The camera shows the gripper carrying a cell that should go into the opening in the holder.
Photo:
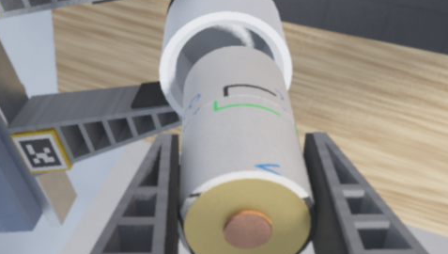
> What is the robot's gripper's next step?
Shift the cell 2.0 mm left and 2.0 mm to the near side. Then guide it straight in.
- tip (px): [234, 92]
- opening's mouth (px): [225, 75]
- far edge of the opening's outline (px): [229, 118]
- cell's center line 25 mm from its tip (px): [240, 149]
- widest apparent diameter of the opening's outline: 102 px
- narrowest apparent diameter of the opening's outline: 91 px
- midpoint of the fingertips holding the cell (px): [240, 160]
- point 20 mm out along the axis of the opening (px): [228, 116]
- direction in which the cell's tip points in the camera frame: [-0.01, -0.62, 0.78]
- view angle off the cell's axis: 30 deg
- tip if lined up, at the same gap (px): [226, 86]
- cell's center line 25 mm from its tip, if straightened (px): [240, 149]
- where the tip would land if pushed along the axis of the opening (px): [233, 82]
